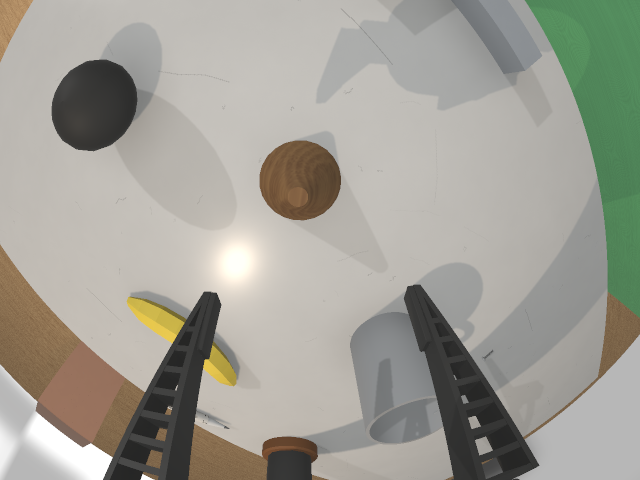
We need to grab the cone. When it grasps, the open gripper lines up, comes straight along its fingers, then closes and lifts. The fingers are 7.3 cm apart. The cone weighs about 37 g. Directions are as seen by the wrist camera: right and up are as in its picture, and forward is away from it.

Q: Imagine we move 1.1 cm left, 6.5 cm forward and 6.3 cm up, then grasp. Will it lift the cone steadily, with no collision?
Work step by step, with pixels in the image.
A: Open fingertips: [240, 175] and [356, 171]
Their height above the table: 3.7 cm
Way in: clear.
The fingers overlap it by 1.3 cm from their tips.
They meet a corner or a slope.
That's too steep for friction to hold.
Answer: No
